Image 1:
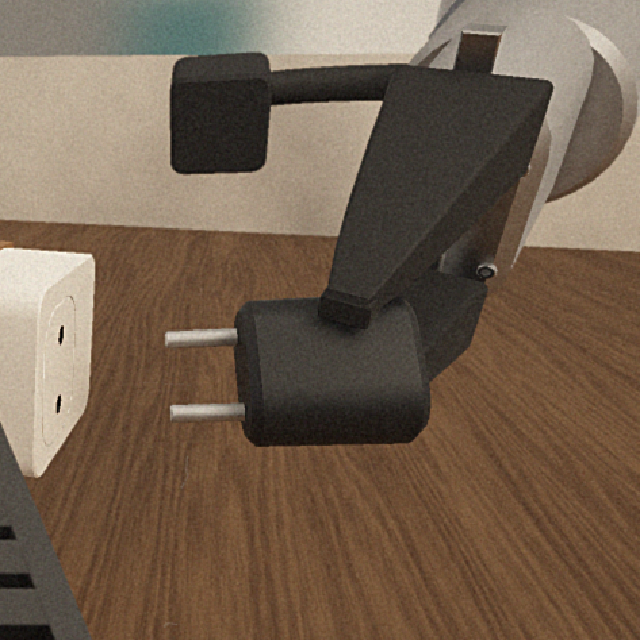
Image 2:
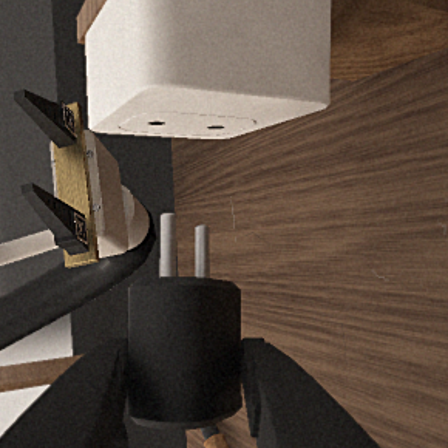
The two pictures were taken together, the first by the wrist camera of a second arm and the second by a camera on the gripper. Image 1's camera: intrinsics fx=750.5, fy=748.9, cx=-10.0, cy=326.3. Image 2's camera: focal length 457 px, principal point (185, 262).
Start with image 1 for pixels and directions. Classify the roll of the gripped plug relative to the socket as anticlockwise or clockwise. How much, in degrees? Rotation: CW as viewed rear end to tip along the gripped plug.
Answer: clockwise, 34 deg
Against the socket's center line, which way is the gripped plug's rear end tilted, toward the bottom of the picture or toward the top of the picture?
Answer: up
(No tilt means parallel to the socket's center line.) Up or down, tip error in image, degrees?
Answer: Down 10°
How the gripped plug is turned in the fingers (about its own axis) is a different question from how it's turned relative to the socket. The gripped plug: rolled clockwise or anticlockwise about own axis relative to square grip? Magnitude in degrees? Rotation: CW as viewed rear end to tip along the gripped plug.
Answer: anticlockwise, 31 deg
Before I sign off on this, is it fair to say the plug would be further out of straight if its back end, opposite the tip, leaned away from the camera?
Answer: Yes
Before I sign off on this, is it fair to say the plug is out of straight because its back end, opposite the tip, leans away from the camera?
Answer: Yes
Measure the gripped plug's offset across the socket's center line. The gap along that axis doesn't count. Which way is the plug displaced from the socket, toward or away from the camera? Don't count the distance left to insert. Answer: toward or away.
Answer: away
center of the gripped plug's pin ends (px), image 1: (167, 376)
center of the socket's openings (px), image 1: (59, 370)
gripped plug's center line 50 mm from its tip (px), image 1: (384, 368)
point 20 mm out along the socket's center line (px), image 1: (136, 380)
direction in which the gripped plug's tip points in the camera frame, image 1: [-0.98, 0.05, 0.18]
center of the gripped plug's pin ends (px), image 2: (186, 220)
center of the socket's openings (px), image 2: (187, 125)
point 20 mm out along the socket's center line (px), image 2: (188, 195)
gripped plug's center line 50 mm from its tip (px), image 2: (186, 396)
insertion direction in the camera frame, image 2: [-0.02, -0.99, -0.11]
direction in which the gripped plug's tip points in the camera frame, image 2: [0.00, -0.99, 0.12]
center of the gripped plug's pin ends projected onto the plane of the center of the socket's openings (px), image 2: (184, 124)
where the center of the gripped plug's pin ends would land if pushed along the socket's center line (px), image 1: (61, 363)
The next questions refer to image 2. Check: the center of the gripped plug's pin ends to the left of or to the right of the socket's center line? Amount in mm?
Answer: left, 0.6 mm
